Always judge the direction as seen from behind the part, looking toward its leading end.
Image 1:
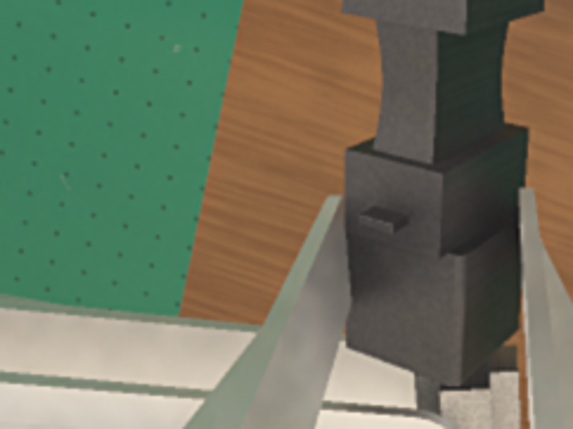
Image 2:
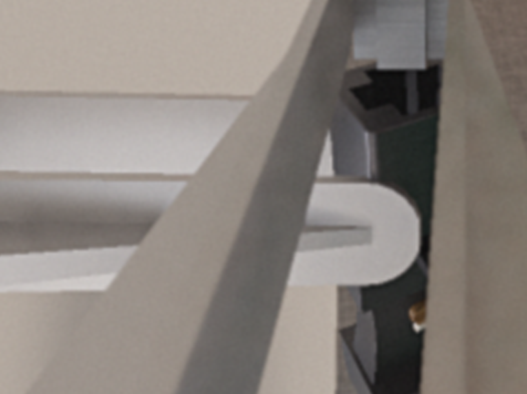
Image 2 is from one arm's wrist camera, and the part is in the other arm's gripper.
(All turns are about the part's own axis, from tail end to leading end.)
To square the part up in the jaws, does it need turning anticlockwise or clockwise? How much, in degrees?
29° anticlockwise
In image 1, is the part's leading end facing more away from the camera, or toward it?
Away
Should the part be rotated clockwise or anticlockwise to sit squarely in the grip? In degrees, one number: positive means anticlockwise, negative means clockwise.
+29
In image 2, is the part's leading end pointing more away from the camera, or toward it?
Toward
